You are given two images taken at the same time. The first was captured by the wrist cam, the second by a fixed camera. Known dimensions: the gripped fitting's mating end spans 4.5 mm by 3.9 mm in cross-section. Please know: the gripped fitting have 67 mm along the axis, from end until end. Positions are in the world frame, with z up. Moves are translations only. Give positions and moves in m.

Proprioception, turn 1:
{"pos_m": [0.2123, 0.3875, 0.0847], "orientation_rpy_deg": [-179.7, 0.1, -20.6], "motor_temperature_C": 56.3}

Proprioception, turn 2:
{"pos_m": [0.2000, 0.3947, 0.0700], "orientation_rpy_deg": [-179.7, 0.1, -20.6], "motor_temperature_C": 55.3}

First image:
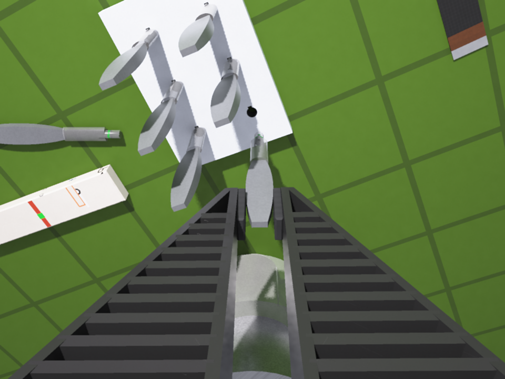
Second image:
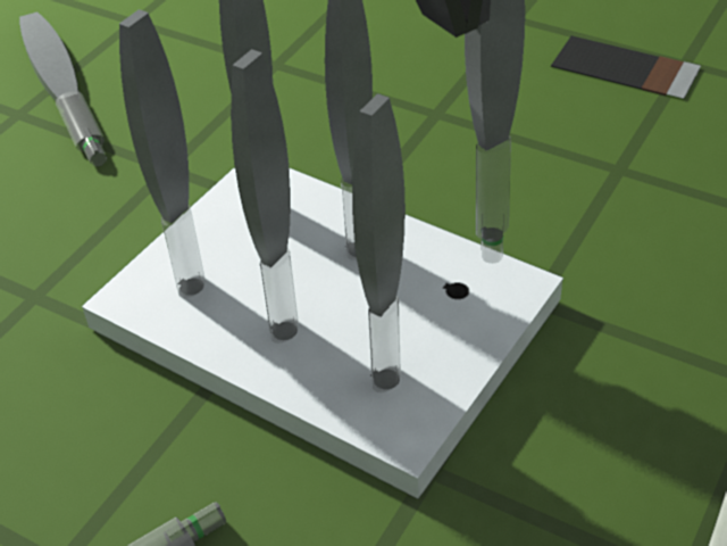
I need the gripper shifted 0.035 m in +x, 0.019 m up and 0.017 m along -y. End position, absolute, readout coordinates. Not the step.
[0.2350, 0.3777, 0.0890]

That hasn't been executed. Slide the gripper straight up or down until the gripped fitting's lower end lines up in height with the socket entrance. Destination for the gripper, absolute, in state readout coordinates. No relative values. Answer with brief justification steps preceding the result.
Now at [0.2000, 0.3947, 0.0700]
Move by [0.0000, 0.0000, -0.0117]
x: 0.2000 + 0.0000 = 0.2000
y: 0.3947 + 0.0000 = 0.3947
z: 0.0700 - 0.0117 = 0.0583
Answer: [0.2000, 0.3947, 0.0583]

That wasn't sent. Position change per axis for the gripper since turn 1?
[-0.0123, 0.0072, -0.0147]
